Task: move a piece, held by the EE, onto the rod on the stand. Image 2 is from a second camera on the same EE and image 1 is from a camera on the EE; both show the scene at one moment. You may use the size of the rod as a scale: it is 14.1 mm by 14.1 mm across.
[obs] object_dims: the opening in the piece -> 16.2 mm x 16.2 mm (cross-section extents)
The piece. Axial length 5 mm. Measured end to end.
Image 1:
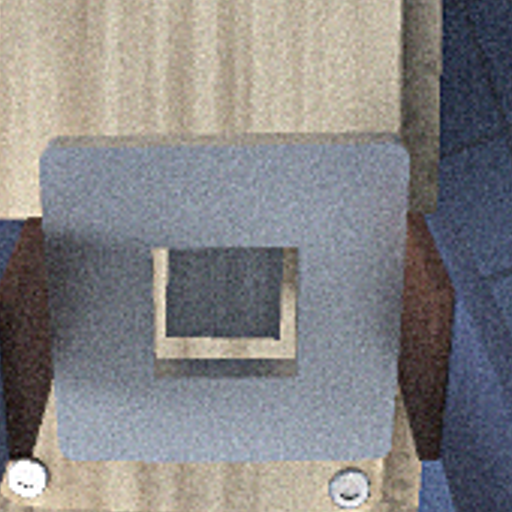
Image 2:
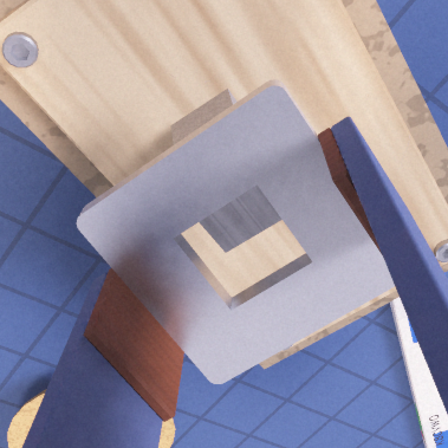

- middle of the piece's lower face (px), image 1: [225, 296]
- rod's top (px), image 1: [224, 281]
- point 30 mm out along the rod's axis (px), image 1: [222, 334]
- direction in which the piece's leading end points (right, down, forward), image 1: [0.10, -0.31, 0.94]
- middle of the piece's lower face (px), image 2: [243, 238]
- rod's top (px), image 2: [237, 209]
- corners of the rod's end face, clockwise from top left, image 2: [182, 203], [250, 160], [290, 214], [225, 253]
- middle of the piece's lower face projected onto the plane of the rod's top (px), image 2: [236, 208]
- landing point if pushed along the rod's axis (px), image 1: [225, 283]

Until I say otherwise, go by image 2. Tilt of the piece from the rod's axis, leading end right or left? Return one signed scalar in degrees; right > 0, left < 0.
6

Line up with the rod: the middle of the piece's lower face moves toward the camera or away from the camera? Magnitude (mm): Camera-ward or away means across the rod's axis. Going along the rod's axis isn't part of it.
0 mm

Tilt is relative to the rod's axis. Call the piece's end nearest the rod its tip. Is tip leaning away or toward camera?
away

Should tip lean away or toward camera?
toward

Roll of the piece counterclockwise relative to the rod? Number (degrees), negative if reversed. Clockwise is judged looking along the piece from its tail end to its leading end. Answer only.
2

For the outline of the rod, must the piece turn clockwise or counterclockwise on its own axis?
clockwise

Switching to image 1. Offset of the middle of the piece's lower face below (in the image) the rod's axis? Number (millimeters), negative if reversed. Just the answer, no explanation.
0
